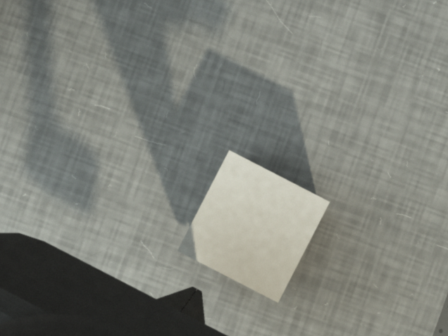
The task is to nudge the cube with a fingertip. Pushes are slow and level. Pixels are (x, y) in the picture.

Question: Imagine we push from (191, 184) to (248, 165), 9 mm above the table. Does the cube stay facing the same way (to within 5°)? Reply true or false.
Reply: false
